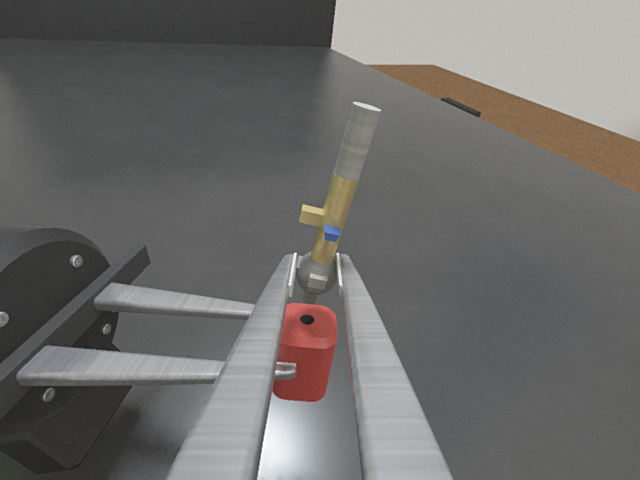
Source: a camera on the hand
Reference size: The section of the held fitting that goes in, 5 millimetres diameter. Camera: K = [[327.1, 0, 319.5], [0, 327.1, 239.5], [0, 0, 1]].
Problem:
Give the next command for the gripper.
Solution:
Tilt the held fitting's rear end 7° to the left, pivoting on its tip. Shift the held fitting 3 mm toward the viewer. Then guide it straight in.
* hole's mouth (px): (307, 319)
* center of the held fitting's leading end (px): (309, 299)
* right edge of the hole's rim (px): (314, 320)
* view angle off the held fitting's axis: 49°
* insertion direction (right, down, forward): [-0.12, 0.86, 0.50]
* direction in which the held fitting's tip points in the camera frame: [-0.24, 0.83, 0.51]
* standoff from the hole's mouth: 7 mm
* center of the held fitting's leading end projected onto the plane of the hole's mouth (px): (307, 313)
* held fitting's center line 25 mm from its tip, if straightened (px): (317, 239)
